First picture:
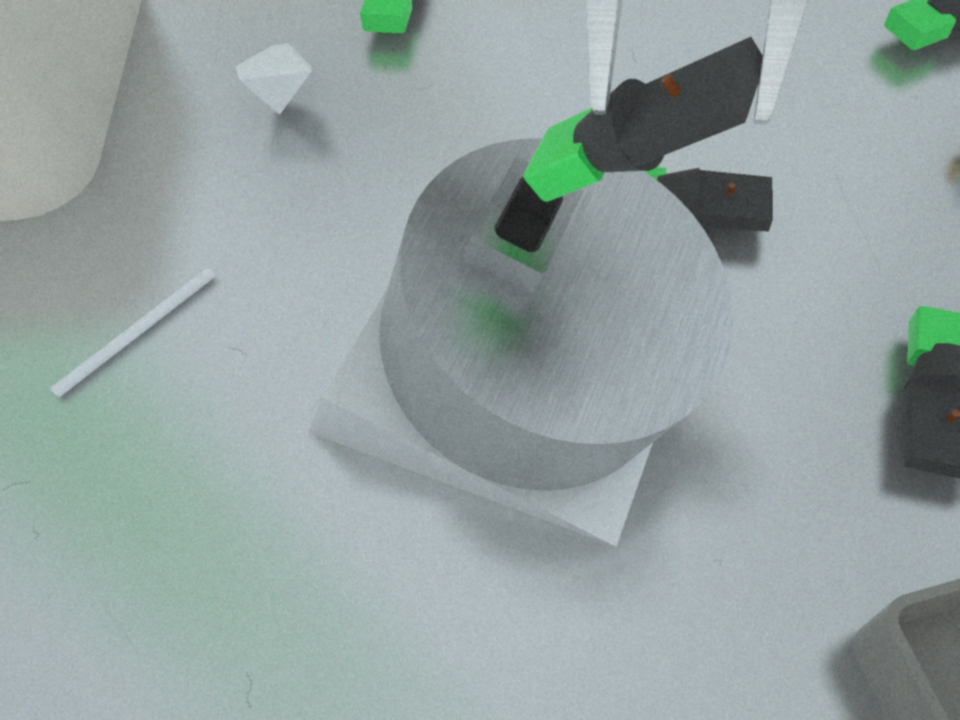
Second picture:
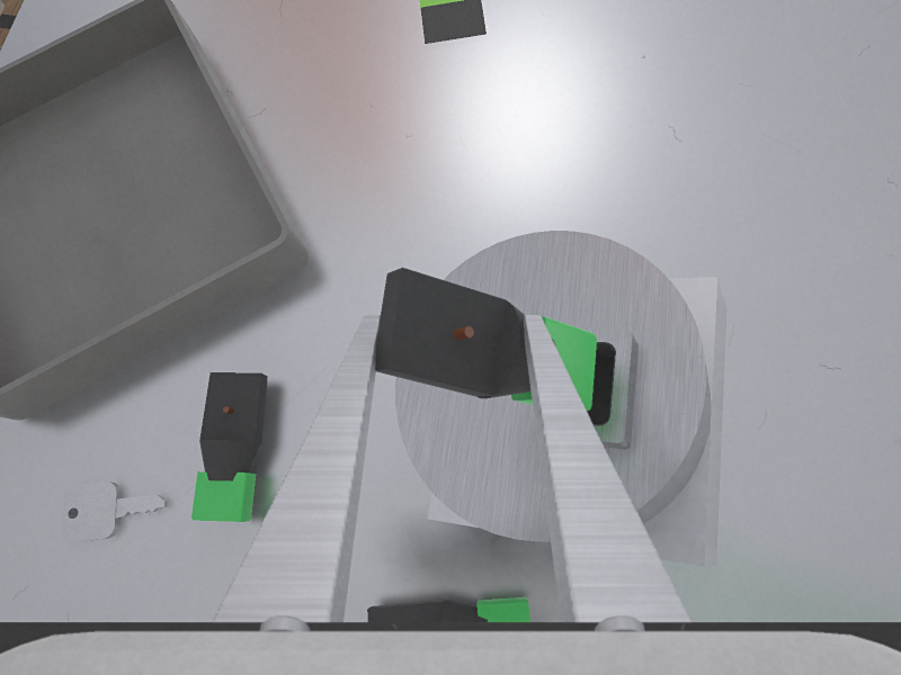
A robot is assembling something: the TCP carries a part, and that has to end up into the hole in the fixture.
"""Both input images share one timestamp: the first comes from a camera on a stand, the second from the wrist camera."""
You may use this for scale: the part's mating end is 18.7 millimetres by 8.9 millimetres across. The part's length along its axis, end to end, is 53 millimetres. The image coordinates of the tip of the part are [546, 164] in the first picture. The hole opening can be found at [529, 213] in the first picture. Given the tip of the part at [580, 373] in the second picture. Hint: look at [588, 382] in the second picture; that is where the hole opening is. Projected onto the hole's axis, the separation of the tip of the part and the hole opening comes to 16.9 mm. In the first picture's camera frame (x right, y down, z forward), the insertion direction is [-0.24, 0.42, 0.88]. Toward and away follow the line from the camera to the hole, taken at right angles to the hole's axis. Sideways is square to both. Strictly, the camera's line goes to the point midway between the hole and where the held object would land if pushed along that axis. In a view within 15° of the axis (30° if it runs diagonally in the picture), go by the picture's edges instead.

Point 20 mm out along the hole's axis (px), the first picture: [554, 164]
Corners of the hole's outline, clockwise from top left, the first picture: [524, 174], [564, 194], [534, 254], [493, 232]
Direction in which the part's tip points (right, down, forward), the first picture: [-0.68, 0.15, 0.72]
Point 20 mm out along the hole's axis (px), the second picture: [571, 363]
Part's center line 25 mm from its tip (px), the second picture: [498, 350]
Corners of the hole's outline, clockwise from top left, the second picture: [571, 342], [614, 344], [607, 425], [562, 420]
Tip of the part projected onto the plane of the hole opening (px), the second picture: [594, 389]
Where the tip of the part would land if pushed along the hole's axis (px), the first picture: [526, 205]
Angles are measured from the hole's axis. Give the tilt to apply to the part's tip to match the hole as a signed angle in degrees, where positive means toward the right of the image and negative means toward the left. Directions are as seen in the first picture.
+31°
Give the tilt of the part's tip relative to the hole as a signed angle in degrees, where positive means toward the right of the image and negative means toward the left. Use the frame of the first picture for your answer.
-31°
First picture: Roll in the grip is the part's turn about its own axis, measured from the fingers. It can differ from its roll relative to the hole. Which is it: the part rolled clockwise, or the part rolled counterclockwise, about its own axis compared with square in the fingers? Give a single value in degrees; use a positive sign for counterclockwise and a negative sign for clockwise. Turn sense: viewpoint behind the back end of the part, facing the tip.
-13
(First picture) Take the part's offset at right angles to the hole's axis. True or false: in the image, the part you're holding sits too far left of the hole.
True
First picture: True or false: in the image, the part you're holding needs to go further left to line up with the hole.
False
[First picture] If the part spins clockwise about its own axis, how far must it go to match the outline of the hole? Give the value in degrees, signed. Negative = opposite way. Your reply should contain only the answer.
0
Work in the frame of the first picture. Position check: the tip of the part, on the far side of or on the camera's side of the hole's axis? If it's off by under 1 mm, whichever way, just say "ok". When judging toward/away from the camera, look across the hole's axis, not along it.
Far side
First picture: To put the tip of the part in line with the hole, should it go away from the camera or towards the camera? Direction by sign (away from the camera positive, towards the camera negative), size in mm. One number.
-1.6
